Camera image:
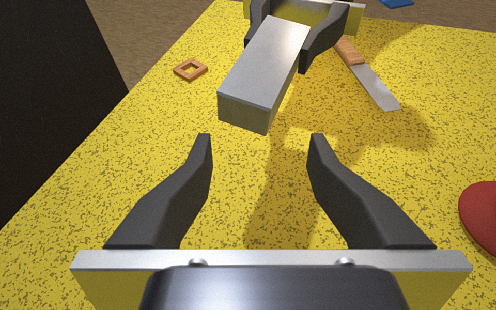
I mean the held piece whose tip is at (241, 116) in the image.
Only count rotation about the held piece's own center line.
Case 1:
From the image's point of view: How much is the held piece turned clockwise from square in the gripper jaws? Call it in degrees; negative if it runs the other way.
7
